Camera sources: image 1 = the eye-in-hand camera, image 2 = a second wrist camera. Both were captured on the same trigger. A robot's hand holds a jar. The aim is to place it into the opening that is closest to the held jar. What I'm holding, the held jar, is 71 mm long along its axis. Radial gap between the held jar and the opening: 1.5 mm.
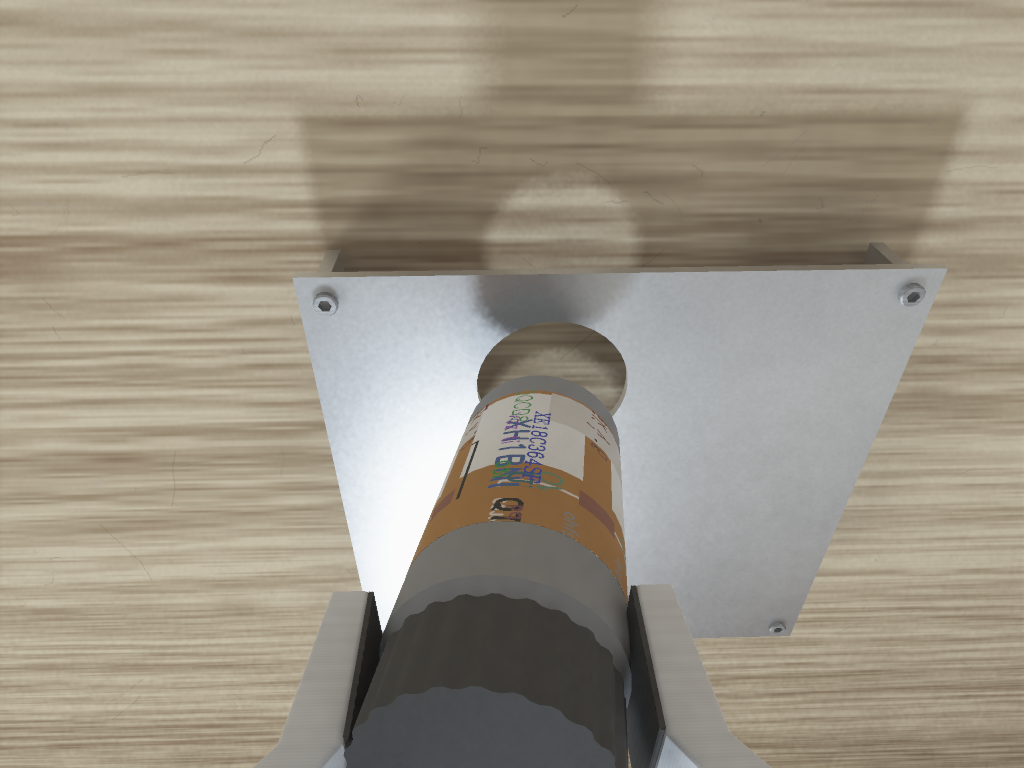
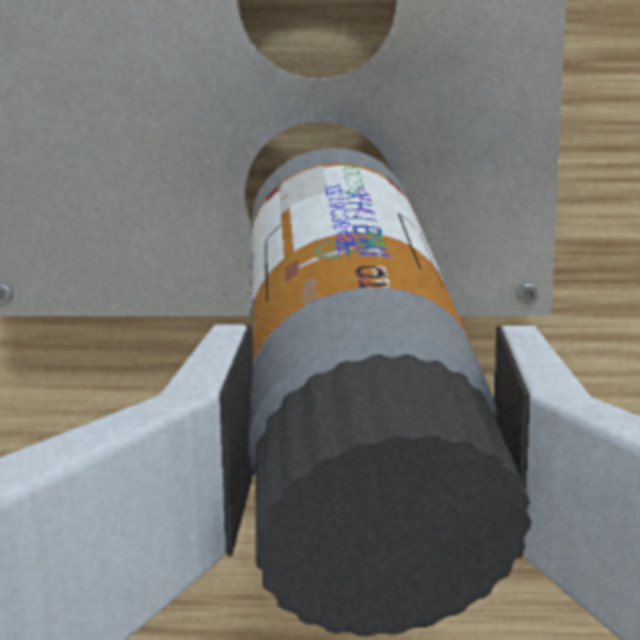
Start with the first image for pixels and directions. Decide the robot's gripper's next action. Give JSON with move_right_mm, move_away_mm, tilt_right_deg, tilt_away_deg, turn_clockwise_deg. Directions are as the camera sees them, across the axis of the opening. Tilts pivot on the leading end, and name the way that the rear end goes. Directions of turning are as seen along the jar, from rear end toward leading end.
{"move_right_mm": 3.2, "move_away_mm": 0.0, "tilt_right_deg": 7, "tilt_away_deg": 13, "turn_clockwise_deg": 0}
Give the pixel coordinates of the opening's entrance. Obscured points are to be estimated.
x=552, y=386
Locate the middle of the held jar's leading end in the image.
x=542, y=441
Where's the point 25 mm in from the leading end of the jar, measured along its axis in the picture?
x=529, y=515
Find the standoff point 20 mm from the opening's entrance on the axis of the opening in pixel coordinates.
x=560, y=448
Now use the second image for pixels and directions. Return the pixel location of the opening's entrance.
x=320, y=197
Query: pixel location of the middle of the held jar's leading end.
x=330, y=216
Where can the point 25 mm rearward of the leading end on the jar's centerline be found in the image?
x=344, y=289
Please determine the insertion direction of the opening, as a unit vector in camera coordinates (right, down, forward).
[0.01, -0.19, 0.98]
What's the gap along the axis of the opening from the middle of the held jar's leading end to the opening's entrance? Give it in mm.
17.2 mm
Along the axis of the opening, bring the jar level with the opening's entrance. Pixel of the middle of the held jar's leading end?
x=334, y=195
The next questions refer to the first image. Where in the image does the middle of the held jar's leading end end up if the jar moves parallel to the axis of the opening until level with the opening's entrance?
x=537, y=388
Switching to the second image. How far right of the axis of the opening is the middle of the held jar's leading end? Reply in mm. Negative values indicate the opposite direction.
3.2
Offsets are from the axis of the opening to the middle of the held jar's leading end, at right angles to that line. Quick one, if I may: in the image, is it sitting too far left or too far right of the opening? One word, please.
right
